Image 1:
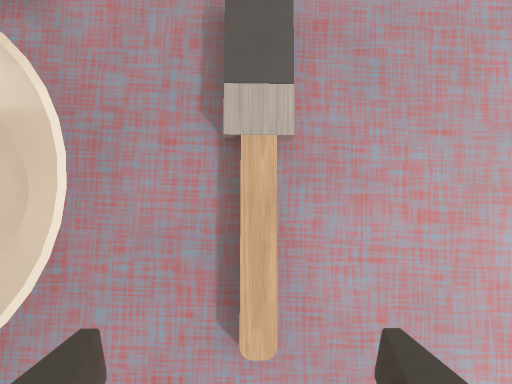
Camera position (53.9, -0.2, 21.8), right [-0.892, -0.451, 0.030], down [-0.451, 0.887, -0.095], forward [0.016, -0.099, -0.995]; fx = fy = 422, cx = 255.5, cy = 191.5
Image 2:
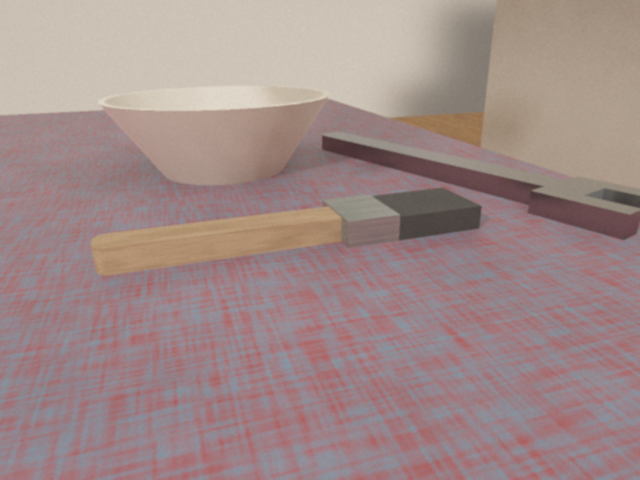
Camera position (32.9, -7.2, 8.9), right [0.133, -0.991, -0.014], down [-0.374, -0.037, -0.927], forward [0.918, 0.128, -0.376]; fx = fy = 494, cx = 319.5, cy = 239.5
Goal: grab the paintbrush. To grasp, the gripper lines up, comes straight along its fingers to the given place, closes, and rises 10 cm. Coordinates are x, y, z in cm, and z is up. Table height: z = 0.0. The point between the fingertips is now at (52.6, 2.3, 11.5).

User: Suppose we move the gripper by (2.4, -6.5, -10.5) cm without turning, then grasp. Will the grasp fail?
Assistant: No.

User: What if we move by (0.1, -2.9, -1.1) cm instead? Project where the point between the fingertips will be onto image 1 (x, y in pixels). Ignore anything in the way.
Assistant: (286, 240)

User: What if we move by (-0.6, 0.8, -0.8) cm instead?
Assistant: (247, 382)
